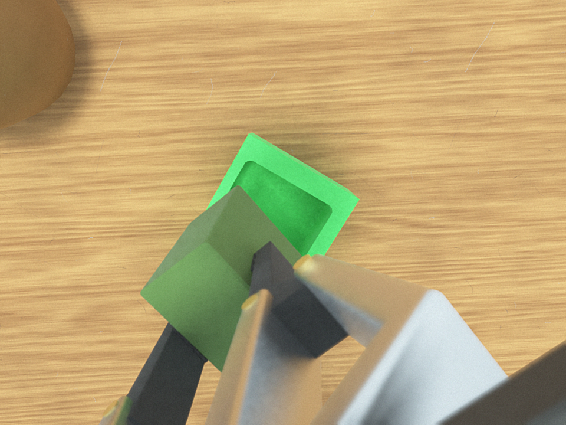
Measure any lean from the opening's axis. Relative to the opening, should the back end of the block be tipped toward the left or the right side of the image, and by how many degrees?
Toward the right side, 6 degrees
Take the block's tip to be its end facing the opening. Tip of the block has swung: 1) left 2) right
2
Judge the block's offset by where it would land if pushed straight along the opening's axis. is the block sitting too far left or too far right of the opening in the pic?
too far left
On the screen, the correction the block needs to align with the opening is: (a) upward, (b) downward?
(a) upward
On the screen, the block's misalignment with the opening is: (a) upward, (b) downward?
(b) downward
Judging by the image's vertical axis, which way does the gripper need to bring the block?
Up
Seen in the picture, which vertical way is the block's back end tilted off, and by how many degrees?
Down, 10°
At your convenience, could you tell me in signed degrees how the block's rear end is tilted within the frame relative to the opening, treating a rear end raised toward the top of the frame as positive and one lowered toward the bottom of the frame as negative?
-10°
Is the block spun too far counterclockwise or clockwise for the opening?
Clockwise
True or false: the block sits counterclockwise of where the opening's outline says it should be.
False.
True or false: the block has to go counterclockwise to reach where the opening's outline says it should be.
True.
